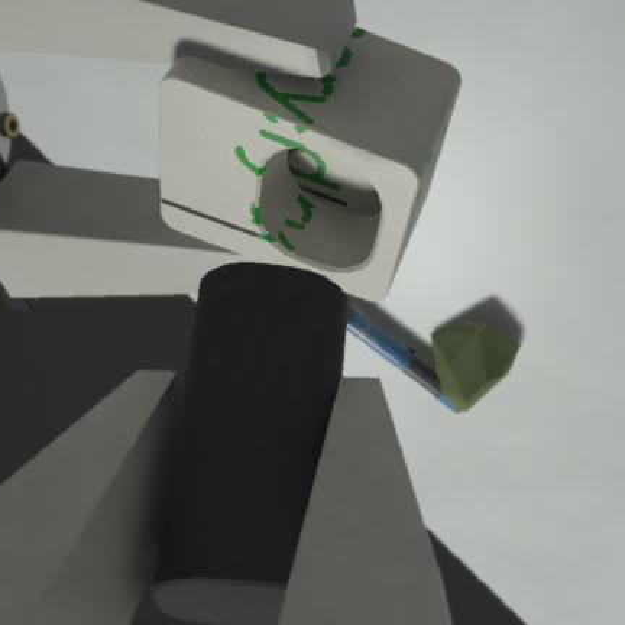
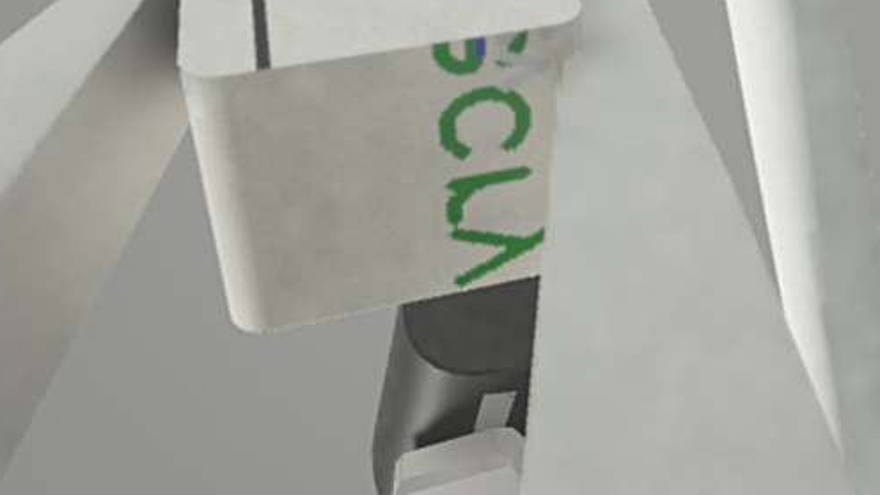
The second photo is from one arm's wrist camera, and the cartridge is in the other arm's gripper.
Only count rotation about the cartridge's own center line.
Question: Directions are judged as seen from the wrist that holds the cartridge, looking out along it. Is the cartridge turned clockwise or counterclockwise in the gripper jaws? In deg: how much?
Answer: 10° clockwise
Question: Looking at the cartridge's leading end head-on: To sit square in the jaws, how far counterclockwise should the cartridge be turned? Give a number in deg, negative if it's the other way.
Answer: -10
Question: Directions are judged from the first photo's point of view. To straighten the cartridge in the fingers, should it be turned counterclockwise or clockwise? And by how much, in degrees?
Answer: 10° counterclockwise
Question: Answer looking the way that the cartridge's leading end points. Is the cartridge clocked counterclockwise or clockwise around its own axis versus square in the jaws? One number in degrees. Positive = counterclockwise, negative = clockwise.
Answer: -10
